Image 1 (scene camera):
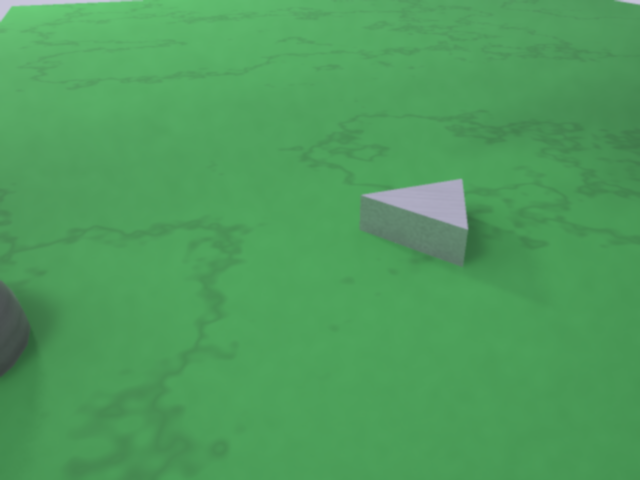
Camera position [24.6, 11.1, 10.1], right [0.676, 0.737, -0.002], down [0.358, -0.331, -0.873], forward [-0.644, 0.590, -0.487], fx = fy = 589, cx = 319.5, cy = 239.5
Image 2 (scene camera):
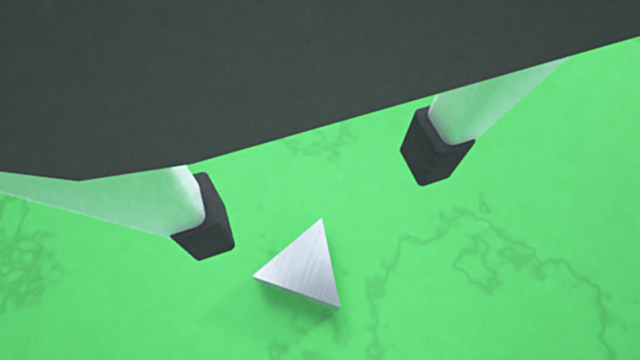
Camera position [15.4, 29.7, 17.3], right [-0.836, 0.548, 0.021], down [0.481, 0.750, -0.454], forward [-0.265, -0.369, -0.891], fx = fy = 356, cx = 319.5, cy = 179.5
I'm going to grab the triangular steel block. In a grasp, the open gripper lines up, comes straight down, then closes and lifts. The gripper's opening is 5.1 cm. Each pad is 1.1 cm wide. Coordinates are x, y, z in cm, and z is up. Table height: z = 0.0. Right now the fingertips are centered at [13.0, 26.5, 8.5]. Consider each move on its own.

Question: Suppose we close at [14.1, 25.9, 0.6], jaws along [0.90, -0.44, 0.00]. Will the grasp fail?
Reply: No

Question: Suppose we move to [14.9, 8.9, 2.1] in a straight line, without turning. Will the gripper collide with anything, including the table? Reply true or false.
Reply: false

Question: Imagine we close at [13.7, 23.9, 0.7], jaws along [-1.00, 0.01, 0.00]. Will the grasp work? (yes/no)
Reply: no
